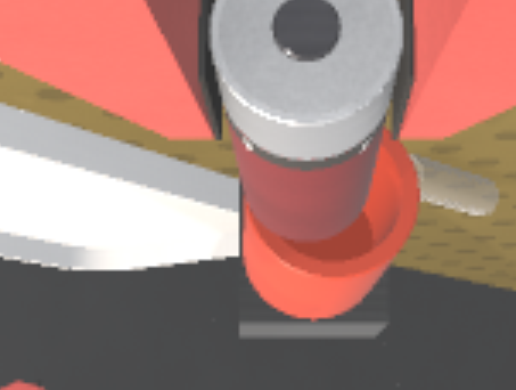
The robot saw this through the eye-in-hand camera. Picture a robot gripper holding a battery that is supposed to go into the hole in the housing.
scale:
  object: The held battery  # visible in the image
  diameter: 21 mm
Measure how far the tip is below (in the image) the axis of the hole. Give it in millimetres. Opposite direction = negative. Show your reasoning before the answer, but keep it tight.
Tip at (306, 178), hole at (332, 192)
Gap along the axis ≈ 1.3 mm
Pushed straight in, it lands at (306, 180)
Its miss has a component of 11.3 px up in the image
Scale that way ≈ 5.92 px/mm
Offset = 11.3 / 5.92 = 1.9 mm
Answer: -1.9
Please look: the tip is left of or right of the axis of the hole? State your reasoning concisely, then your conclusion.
Tip at (306, 178), hole at (332, 192)
Gap along the axis ≈ 1.3 mm
Pushed straight in, it lands at (306, 180)
Its miss has a component of 26.7 px left
Scale that way ≈ 6.06 px/mm
Offset = 26.7 / 6.06 = 4.4 mm
Answer: left
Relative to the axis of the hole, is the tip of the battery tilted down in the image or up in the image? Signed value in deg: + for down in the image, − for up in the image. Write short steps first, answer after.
Tip at (306, 178)
50 mm back along its center line: (306, 86)
If it were straight, that would be at (329, 84)
The difference has a component of 2.2 px down in the image
At about 7.75 px/mm, that's 2.2 / 7.75 = 0.3 mm
Its tail end leans asin(0.3 / 50) = 0° that way
Answer: 0
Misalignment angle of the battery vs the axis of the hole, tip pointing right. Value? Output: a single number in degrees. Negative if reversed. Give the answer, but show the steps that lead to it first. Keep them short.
Tip at (306, 178)
50 mm back along its center line: (306, 86)
If it were straight, that would be at (329, 84)
The difference has a component of 22.8 px left
At about 8.07 px/mm, that's 22.8 / 8.07 = 2.8 mm
Its tail end leans asin(2.8 / 50) = 3° that way, so its tip points right
Answer: 3
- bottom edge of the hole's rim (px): (333, 261)
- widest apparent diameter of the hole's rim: 140 px
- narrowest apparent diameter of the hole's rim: 135 px
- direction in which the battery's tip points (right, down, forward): [0.00, 0.21, 0.98]
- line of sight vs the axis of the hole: 14°
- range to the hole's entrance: 20.1 cm
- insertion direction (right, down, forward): [-0.06, 0.21, 0.98]
